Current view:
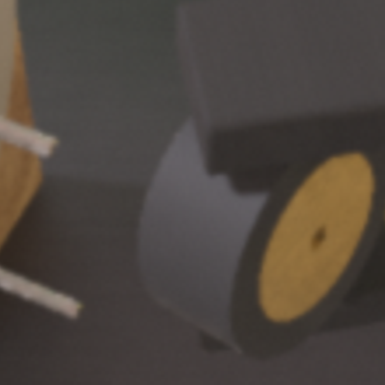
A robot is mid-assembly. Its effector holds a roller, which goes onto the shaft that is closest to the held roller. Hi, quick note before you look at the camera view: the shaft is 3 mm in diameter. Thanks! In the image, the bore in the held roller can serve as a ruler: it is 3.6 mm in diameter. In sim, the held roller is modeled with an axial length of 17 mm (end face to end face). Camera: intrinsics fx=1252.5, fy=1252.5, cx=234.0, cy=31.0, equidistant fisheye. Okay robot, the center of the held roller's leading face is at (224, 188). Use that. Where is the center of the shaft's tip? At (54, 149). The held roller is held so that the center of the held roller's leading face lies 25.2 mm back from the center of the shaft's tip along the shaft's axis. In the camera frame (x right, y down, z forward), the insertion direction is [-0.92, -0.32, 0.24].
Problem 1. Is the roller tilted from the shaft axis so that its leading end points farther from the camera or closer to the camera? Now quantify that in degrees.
18 degrees farther
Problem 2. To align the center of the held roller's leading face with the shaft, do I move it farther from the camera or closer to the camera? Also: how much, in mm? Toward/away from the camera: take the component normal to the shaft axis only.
1.9 mm closer
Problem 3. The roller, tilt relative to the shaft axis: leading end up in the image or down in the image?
up
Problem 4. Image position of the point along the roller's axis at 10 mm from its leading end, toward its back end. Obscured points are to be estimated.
(280, 217)
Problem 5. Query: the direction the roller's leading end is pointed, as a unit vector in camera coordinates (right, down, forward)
[-0.77, -0.35, 0.54]
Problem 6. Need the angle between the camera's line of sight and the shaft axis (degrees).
70
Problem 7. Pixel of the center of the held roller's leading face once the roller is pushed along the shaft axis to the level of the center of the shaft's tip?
(67, 127)
